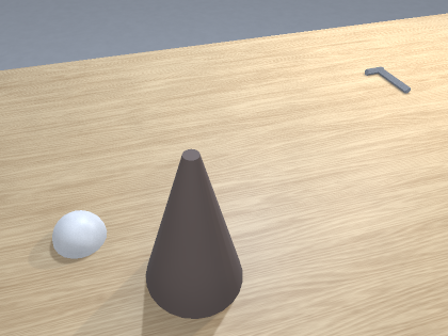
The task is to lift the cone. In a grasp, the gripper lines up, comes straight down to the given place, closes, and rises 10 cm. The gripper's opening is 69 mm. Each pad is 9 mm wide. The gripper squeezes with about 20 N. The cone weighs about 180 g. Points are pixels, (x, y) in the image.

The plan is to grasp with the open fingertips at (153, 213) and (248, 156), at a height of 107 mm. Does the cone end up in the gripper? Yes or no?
No
